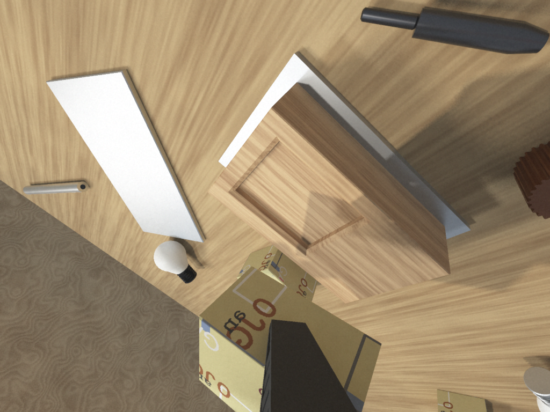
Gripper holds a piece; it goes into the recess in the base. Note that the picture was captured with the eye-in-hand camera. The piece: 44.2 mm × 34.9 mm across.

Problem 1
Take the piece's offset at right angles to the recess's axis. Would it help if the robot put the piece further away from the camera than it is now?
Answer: No
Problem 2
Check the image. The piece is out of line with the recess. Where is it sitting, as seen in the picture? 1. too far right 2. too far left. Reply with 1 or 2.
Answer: 1
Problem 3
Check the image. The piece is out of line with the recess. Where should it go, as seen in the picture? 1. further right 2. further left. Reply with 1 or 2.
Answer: 2
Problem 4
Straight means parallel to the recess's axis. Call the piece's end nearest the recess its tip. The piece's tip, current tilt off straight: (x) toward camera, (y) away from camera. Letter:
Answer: y
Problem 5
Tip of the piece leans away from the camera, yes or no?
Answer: Yes
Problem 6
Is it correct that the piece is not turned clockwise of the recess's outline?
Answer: Yes
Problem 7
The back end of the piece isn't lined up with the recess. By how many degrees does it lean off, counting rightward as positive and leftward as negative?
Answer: -13°
